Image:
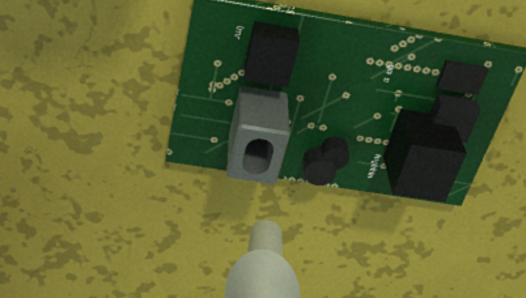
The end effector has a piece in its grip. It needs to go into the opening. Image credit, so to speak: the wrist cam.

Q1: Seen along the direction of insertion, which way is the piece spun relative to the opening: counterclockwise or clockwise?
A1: It's spun counterclockwise.
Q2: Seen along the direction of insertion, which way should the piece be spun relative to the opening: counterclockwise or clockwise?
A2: It should be spun clockwise.
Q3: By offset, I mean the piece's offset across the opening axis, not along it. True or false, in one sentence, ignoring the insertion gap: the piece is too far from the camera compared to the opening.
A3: False, it is not too far from the camera.
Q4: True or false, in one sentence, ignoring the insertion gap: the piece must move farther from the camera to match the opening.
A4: True, it must move farther from the camera.
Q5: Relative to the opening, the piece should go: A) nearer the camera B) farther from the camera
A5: B
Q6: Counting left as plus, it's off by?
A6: -1 mm
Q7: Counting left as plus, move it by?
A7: 1 mm
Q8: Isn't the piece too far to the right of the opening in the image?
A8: Yes
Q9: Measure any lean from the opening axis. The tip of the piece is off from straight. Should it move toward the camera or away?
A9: toward
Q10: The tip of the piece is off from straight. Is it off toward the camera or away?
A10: away
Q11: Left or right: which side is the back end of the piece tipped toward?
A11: Left
